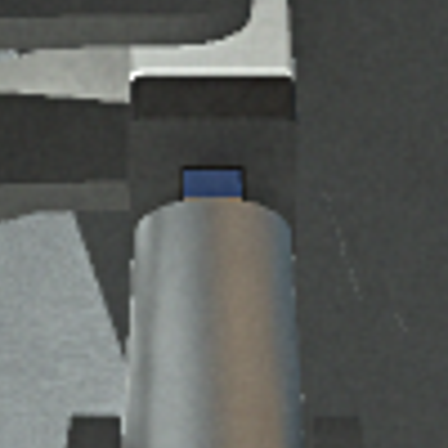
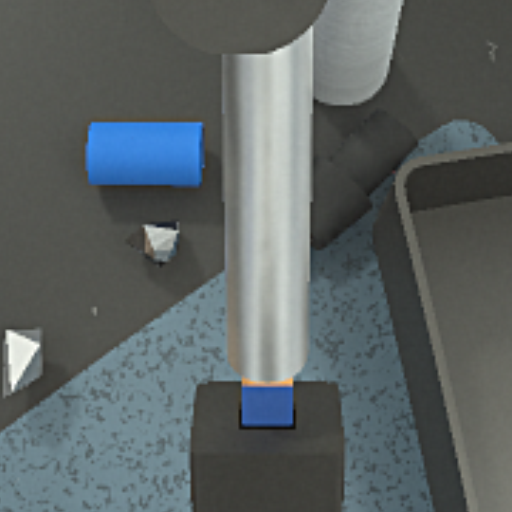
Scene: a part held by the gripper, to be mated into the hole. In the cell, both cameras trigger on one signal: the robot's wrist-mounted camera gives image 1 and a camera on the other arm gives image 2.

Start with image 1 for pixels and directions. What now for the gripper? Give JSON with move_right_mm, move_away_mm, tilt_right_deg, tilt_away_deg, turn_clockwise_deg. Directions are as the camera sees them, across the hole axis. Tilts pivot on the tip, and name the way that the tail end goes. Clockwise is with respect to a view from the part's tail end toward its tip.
{"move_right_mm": 0.0, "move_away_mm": 0.0, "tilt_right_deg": 0, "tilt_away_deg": 0, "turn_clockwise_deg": 0}
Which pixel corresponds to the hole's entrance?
(212, 191)
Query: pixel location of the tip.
(212, 192)
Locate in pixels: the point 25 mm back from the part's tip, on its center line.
(213, 412)
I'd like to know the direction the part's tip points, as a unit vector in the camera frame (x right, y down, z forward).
[0.01, -0.67, 0.74]
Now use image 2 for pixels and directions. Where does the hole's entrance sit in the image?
(267, 415)
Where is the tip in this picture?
(267, 414)
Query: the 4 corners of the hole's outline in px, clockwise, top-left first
(239, 402), (294, 402), (295, 429), (238, 429)
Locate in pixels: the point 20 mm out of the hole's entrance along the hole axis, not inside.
(267, 180)
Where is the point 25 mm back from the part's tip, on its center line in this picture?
(267, 113)
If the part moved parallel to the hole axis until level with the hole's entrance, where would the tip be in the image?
(267, 415)
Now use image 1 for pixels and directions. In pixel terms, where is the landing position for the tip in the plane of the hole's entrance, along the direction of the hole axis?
(212, 191)
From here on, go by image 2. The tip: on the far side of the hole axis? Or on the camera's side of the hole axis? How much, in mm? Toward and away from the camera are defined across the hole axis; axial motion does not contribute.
0.0 mm
